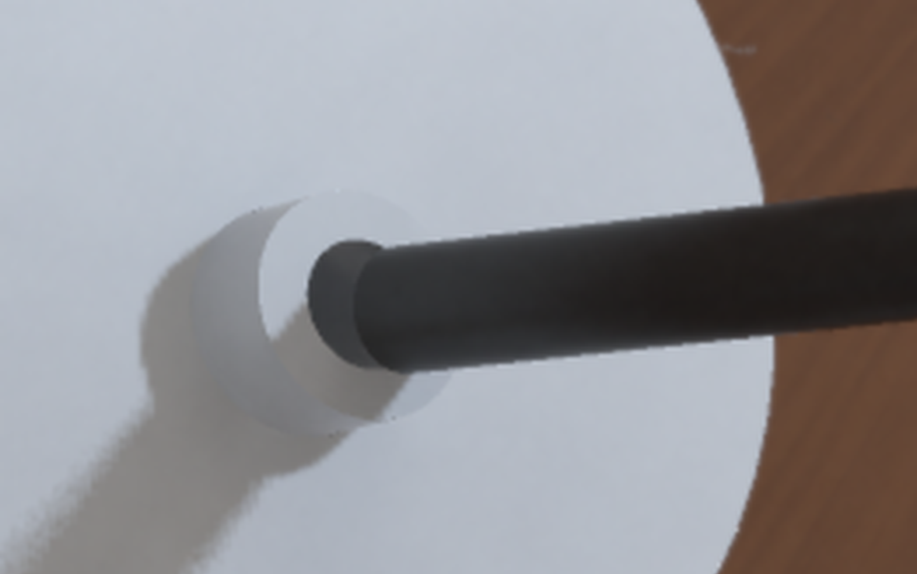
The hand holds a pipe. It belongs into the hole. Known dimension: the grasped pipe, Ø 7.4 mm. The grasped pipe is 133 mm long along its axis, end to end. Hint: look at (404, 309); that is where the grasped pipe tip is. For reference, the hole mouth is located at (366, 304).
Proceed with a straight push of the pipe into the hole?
Not yet. Tilt the pipe's rear end 7 degrees up in the image and 4 degrees toward the camera, pivoting on its tip. Move the pipe 0.8 mm up in the image and 0.8 mm toward the camera. Then slide it straight in.
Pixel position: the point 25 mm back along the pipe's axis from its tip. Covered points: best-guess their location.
(807, 265)
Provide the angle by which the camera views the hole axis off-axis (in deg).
45 degrees
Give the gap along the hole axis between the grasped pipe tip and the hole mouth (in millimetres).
1.5 mm
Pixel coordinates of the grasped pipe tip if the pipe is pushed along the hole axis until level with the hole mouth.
(382, 315)
